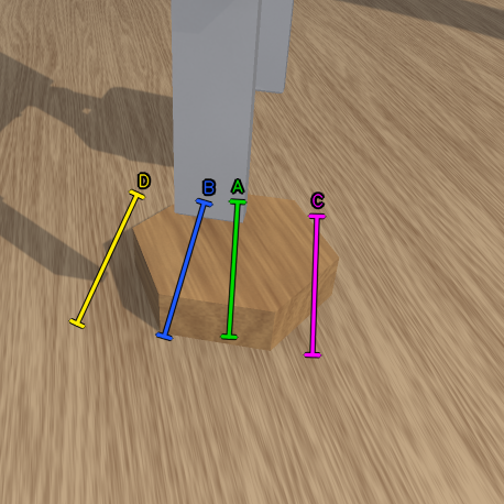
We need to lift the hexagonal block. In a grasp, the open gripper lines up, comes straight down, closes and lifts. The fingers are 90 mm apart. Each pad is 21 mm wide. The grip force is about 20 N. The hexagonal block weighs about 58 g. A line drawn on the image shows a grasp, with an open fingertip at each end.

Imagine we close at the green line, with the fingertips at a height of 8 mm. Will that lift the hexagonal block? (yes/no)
yes
